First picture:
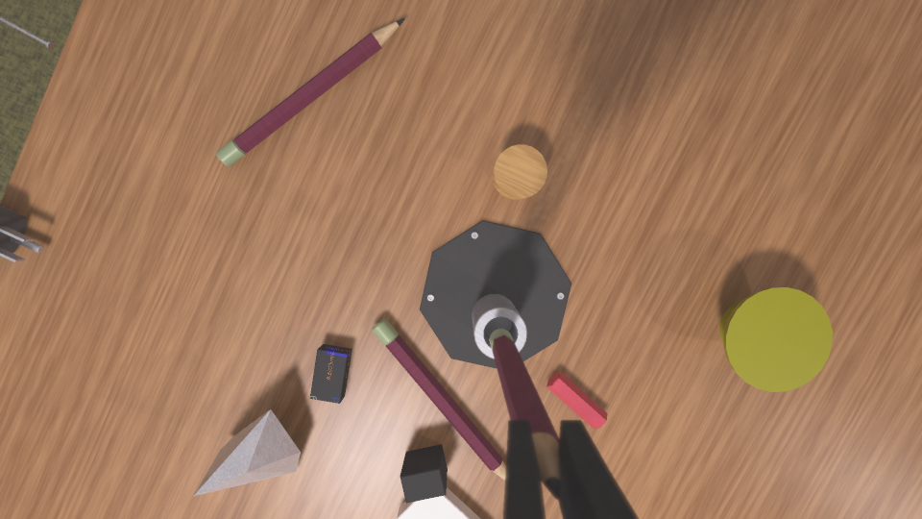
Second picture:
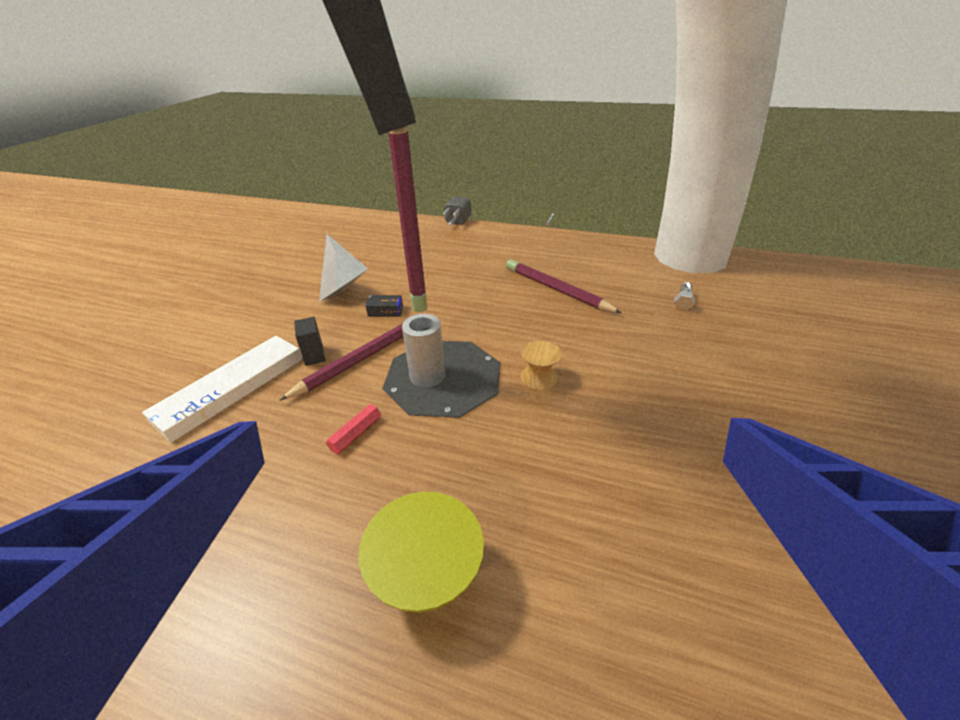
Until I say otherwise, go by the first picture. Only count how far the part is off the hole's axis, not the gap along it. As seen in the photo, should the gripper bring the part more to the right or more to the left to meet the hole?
It should bring it more to the right.
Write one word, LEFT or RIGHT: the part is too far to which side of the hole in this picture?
LEFT
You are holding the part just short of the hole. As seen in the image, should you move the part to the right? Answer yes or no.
Yes
